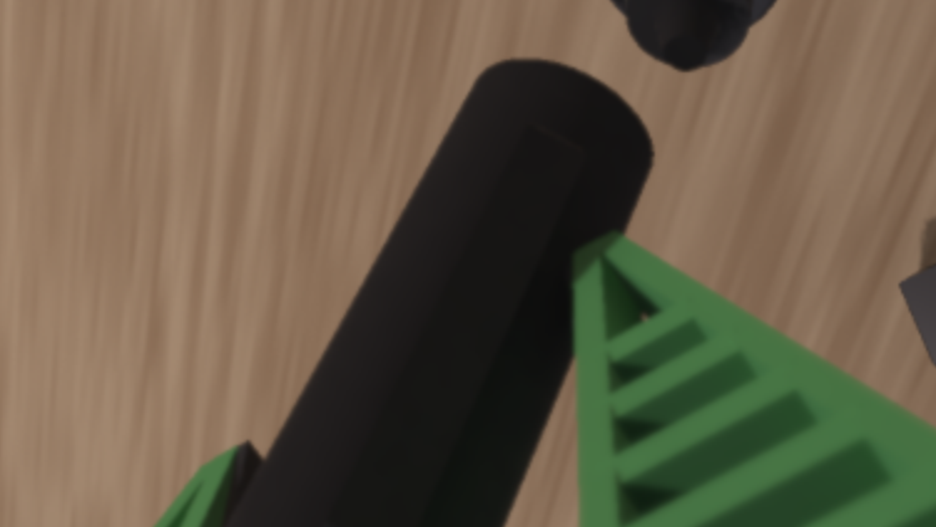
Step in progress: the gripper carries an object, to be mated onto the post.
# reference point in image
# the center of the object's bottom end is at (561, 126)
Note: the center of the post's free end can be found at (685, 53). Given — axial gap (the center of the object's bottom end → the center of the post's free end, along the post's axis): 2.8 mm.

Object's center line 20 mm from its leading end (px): (450, 355)
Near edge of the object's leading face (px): (561, 60)
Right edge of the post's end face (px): (706, 56)
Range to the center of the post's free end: 10.3 cm
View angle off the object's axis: 53°
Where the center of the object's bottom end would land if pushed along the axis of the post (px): (565, 104)
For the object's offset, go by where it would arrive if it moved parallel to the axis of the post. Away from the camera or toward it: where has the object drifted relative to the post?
Away from it
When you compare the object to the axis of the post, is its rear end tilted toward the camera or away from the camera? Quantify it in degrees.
Away, 16°
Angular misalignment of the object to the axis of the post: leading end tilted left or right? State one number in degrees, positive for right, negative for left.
13
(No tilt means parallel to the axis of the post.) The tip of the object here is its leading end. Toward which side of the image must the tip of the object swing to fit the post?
Left
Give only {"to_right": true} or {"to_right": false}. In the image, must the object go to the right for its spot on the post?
{"to_right": true}
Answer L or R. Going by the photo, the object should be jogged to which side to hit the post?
R
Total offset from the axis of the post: 10 mm
